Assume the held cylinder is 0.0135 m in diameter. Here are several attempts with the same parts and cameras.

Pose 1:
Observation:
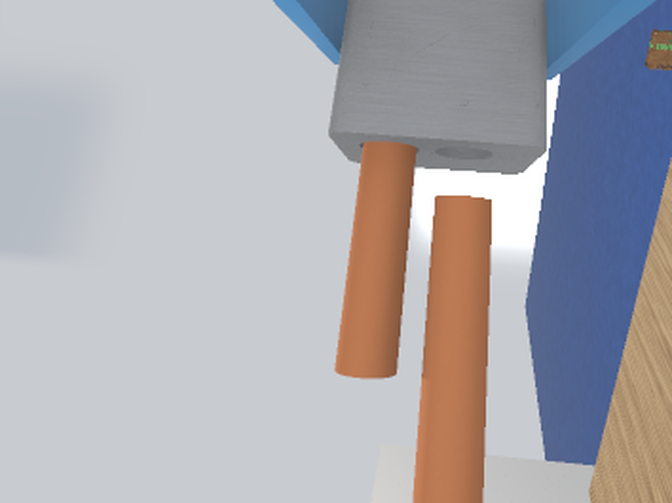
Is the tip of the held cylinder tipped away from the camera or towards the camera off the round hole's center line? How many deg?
0°

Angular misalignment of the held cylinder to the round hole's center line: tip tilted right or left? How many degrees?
0°
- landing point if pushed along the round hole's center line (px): (466, 148)

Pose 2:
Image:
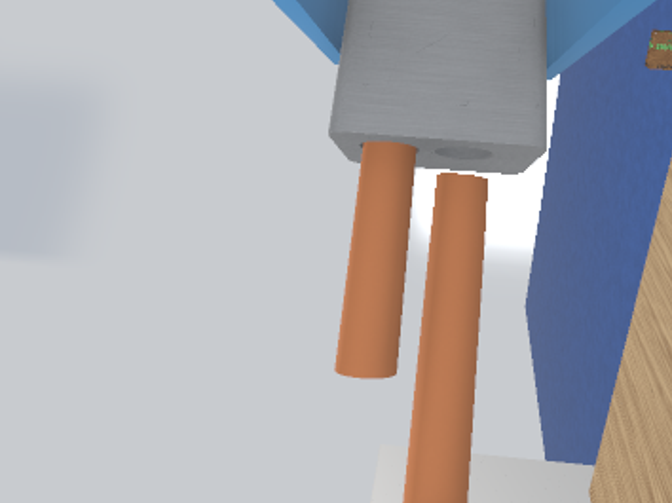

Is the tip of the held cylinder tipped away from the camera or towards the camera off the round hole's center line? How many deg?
1° towards

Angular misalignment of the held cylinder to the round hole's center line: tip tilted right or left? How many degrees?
2° right
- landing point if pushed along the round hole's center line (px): (463, 156)

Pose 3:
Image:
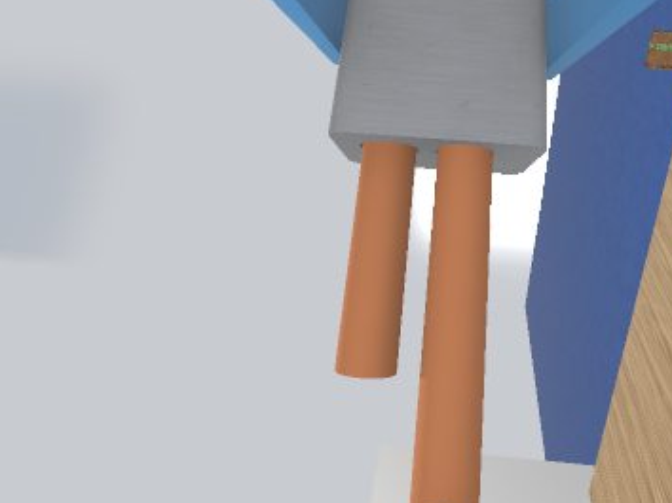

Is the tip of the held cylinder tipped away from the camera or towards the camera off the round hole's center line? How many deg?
0°

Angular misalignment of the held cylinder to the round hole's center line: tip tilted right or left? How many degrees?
0°
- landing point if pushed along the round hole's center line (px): (465, 149)

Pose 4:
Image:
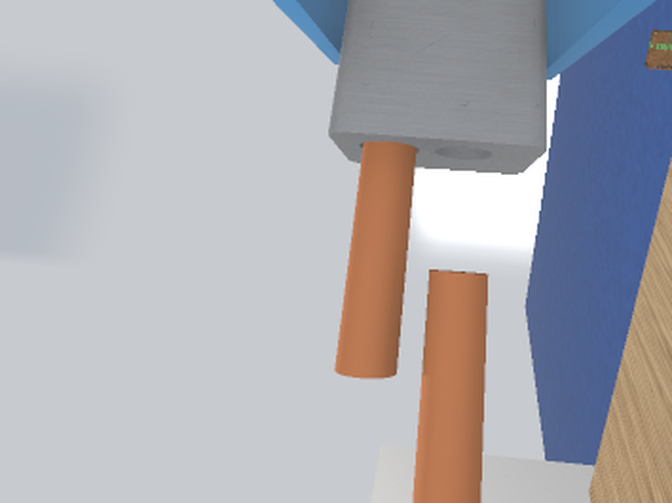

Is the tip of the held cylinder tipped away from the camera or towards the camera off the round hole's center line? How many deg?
0°

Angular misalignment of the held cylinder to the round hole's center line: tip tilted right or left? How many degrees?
0°
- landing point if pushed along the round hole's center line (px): (465, 151)

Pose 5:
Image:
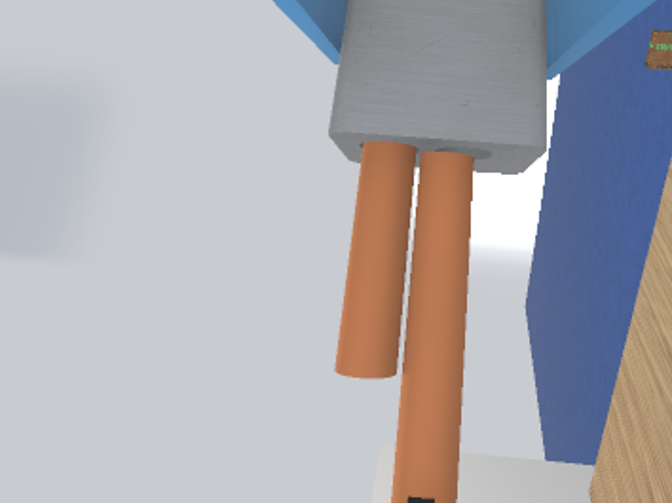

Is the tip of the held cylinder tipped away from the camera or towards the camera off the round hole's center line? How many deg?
3° towards

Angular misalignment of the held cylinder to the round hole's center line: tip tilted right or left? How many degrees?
0°
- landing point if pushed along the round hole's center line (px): (447, 151)

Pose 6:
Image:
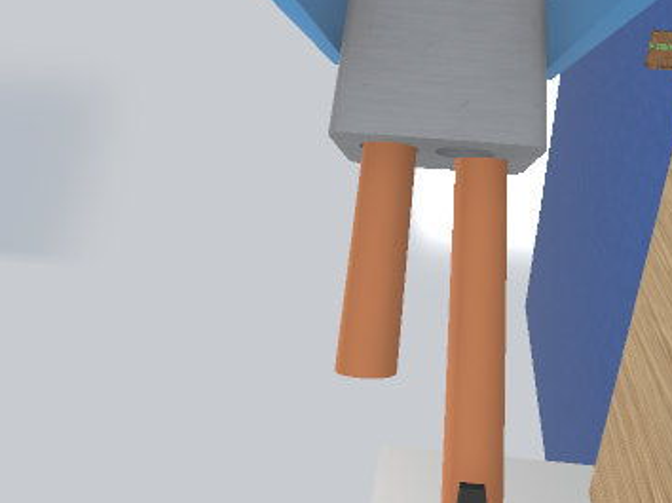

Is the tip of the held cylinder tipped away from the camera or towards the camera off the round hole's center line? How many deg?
6° towards

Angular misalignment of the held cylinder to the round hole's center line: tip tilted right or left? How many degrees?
1° left
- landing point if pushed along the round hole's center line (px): (481, 156)
